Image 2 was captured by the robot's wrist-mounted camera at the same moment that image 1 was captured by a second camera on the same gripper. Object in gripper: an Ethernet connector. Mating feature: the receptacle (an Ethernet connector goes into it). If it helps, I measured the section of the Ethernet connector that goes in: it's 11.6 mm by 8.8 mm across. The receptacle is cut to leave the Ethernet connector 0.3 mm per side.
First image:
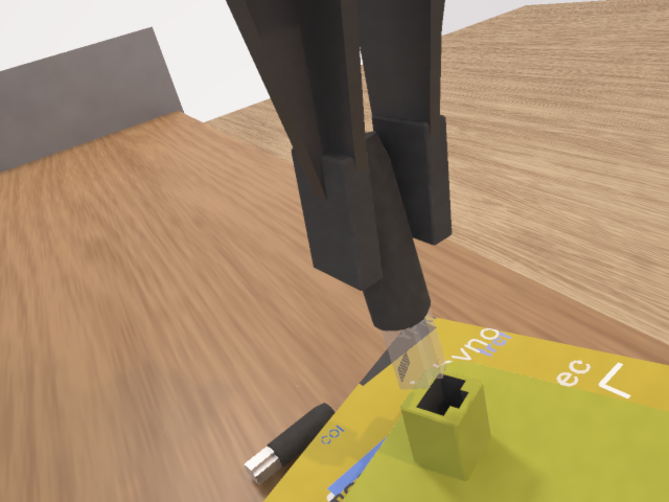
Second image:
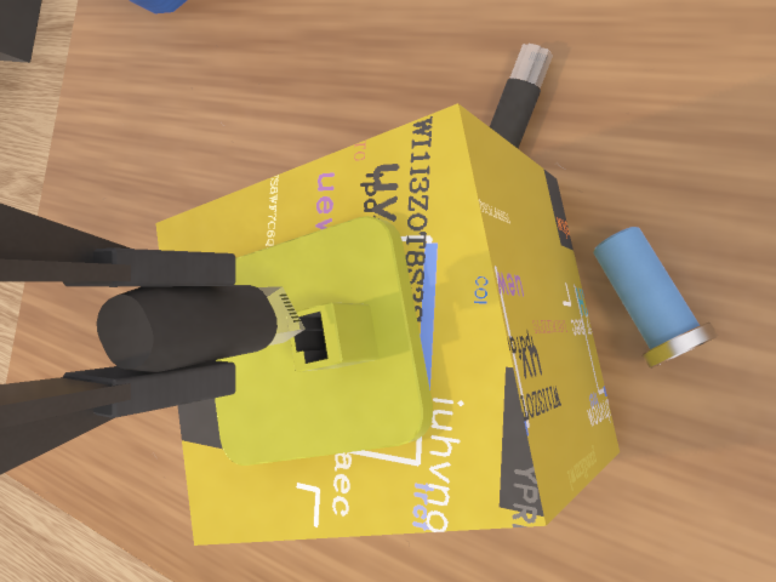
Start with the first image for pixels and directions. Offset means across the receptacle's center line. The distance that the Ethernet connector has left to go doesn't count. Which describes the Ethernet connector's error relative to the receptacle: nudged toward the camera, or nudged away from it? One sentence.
It's nudged toward the camera.
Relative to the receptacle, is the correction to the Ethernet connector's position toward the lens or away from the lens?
Away from the lens
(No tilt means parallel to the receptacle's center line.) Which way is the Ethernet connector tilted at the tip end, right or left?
Right
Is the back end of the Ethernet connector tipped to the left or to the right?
left
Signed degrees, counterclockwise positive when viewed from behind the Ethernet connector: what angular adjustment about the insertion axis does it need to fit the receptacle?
-18
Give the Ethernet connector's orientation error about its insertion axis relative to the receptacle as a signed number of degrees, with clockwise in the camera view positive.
-18°
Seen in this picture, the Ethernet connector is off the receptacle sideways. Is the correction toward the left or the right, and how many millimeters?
Toward the right, 3.6 mm
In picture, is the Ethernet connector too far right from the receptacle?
No
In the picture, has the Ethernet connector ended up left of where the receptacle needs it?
Yes
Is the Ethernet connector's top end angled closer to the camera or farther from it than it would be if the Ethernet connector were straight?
It's angled farther from the camera.
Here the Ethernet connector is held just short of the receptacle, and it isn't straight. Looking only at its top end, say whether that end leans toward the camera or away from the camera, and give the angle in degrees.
Away from the camera, 10°
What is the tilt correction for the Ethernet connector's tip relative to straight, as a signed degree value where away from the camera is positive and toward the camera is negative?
+10°
